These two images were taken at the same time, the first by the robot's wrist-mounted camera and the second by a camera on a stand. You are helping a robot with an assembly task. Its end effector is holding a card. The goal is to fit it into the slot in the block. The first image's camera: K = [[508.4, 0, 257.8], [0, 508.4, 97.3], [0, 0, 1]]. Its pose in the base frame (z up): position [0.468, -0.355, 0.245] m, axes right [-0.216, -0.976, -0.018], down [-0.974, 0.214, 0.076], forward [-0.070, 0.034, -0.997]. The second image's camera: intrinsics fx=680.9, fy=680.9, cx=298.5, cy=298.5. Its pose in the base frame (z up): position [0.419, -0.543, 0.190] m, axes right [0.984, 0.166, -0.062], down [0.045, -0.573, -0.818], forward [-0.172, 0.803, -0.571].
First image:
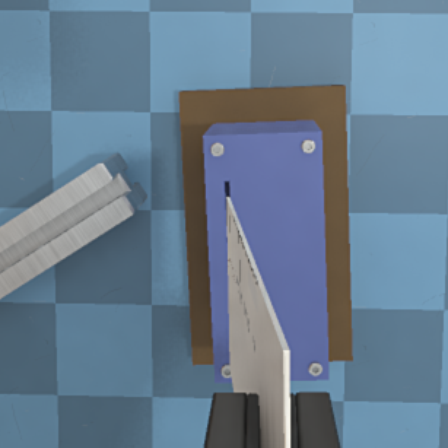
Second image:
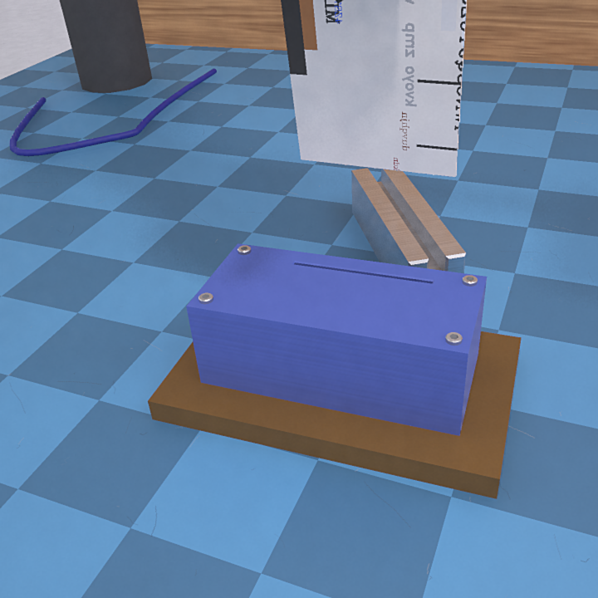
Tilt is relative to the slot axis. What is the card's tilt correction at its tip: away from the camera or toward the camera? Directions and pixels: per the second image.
The tip needs 10° toward the camera.

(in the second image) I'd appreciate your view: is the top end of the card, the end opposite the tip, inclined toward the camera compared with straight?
Yes

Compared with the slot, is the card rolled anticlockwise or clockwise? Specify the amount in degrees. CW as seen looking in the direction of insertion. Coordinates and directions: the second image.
1° clockwise

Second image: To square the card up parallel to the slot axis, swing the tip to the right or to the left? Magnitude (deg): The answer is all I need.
2° left

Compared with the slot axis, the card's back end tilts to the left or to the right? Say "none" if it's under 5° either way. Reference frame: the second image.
none

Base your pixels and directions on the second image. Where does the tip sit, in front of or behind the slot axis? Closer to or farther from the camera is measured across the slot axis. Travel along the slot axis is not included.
in front

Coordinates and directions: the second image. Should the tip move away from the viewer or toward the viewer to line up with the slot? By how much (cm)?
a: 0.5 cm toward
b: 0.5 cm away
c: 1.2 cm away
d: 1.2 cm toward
b
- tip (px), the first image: (229, 282)
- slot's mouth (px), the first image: (229, 249)
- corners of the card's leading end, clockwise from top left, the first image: (226, 201), (229, 201), (232, 362), (229, 362)
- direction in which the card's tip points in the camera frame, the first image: [-0.15, -0.06, 0.99]
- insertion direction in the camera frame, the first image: [0.02, -0.08, 1.00]
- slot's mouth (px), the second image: (361, 271)
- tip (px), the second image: (375, 167)
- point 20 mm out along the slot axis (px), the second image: (360, 226)
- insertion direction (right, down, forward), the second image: [0.06, 0.82, 0.57]
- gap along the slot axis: 4.5 cm
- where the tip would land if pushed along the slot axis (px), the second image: (375, 279)
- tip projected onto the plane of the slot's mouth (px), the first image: (237, 232)

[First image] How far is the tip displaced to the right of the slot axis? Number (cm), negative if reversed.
0.2

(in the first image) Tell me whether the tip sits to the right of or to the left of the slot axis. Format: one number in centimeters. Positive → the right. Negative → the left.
0.2
